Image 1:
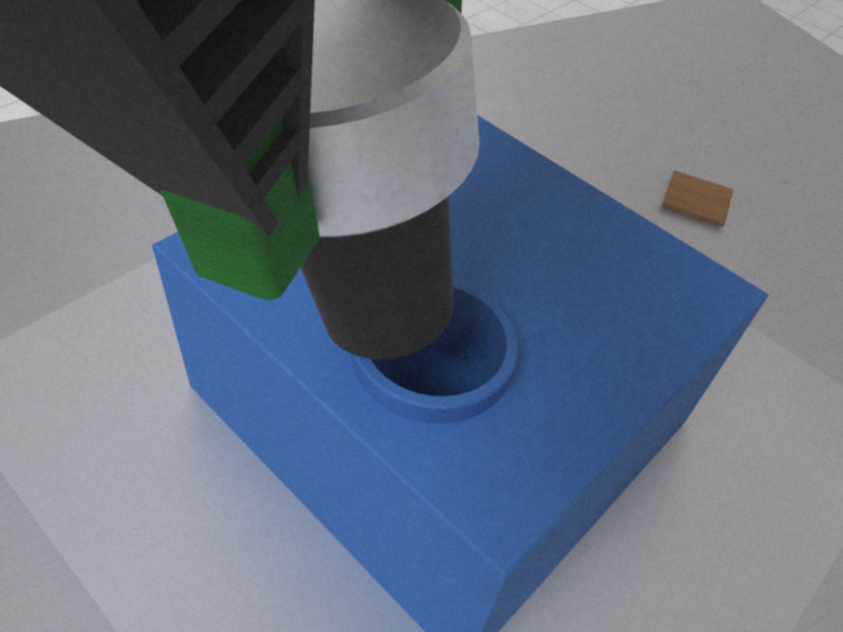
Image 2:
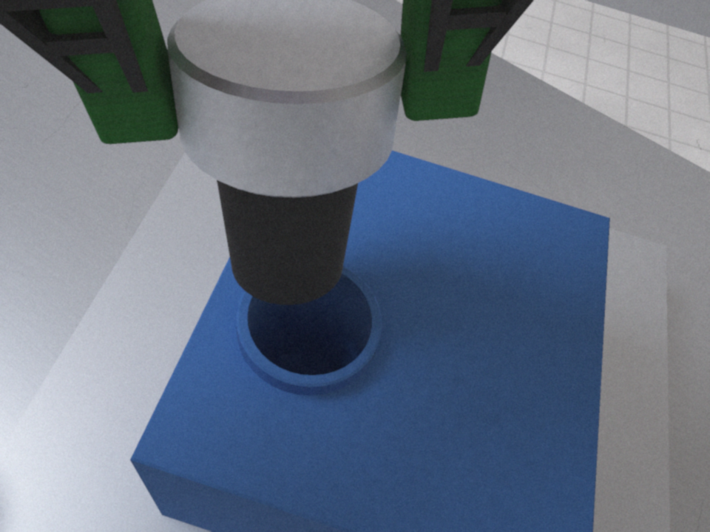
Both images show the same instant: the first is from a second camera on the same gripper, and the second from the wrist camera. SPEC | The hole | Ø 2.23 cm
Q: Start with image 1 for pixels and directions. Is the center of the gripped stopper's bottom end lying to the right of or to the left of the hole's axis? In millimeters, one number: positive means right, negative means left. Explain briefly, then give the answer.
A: Lower end at (388, 308), hole at (436, 337)
Gap along the axis ≈ 7.5 mm
Pushed straight in, it lands at (386, 340)
Its miss has a component of 49.2 px left
Scale that way ≈ 6.45 px/mm
Offset = 49.2 / 6.45 = 7.6 mm
=> -7.6
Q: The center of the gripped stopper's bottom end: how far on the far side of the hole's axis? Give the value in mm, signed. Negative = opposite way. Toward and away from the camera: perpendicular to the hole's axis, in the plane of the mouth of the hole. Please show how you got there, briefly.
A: Image 1: lower end at (388, 308), hole at (436, 337)
Image 2: lower end at (287, 263), hole at (310, 316)
Let g be the gap along the axis, d the offset away from image 1's camera, and s the offset to the right in image 1
s ≈ -7.6 mm
In image 1 it looks 3.0 mm out along the axis: 0.63 g + 0.77 d + 0.04 s = 3.0
In image 2 it looks -5.5 mm across the axis (right is positive): 0.86 d + 0.51 s = -5.5
Solving: g = 7.6 mm, d = -1.9 mm
=> -1.9
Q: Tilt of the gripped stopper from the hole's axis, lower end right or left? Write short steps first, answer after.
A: Lower end at (388, 308)
30 mm back along its center line: (349, 132)
If it were straight, that would be at (401, 138)
The difference has a component of 53.2 px left
At about 8.62 px/mm, that's 53.2 / 8.62 = 6.2 mm
Its top leans asin(6.2 / 30) = 12° that way, so its lower end points right
=> Right
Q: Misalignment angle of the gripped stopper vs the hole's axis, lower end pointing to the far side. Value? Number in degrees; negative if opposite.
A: -2
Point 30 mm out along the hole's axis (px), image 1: (459, 186)
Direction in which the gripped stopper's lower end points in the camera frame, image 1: [0.12, 0.68, 0.72]
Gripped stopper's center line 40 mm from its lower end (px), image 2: (289, 42)
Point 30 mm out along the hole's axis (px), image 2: (328, 215)
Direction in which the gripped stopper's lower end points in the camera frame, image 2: [-0.08, 0.70, 0.71]
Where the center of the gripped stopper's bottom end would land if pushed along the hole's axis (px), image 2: (285, 285)
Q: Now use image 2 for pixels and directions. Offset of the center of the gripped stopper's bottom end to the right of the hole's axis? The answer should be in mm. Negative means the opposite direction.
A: -5.2
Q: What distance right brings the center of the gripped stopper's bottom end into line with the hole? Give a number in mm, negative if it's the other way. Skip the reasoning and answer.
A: 5.2
